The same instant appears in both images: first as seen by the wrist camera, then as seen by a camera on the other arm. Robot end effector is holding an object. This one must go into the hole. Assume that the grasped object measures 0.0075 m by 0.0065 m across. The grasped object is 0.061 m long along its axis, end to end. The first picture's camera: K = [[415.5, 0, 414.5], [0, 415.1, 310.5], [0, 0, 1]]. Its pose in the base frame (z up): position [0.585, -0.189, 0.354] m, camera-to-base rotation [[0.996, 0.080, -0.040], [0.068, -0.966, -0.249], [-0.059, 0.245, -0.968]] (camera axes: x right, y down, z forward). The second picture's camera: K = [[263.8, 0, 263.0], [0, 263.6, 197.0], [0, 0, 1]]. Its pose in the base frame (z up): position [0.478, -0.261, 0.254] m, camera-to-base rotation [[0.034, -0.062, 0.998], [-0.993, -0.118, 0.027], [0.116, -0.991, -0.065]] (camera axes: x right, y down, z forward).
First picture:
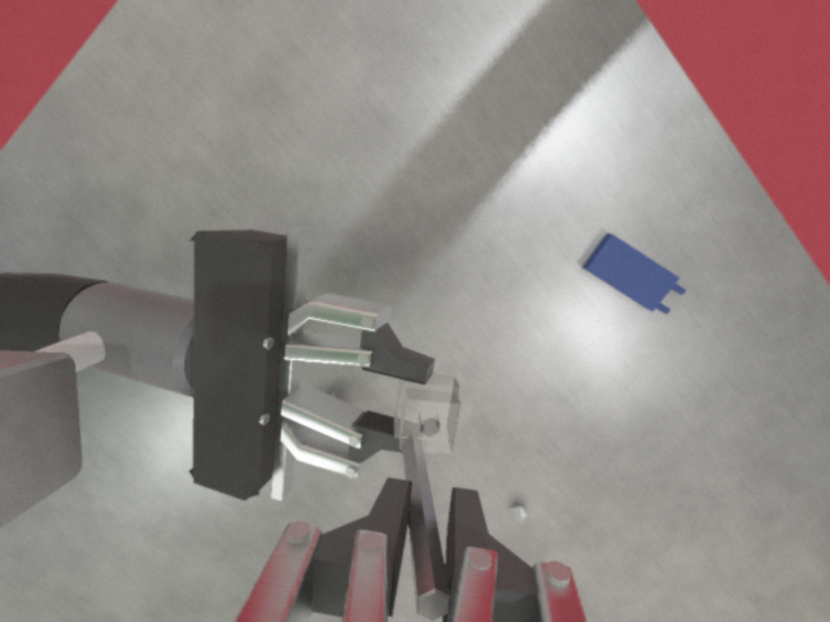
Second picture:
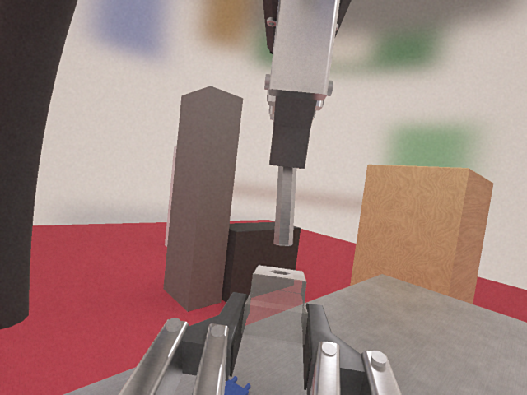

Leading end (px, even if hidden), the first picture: x=411, y=444
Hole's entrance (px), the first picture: x=430, y=427
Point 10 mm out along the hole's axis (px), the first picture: x=433, y=442
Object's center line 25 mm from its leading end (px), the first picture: x=418, y=490
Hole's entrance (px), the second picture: x=280, y=272
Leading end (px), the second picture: x=283, y=244
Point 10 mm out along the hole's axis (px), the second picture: x=282, y=248
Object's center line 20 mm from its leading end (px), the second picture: x=286, y=195
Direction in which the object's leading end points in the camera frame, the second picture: [-0.06, 1.00, -0.07]
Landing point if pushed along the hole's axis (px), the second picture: x=279, y=276
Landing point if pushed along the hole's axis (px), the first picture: x=409, y=425

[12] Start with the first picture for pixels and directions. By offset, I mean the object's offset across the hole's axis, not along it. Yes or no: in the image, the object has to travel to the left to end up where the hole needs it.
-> No

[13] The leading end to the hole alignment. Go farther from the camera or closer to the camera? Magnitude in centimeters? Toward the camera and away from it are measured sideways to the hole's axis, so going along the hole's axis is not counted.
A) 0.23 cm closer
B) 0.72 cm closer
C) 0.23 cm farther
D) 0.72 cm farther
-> C

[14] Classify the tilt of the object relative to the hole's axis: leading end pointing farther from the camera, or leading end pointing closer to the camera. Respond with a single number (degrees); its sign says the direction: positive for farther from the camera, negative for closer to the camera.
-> +3

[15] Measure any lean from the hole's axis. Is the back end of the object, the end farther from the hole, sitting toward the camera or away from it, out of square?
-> Toward the camera

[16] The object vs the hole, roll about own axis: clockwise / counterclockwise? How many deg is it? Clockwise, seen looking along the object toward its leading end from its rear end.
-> 4° counterclockwise
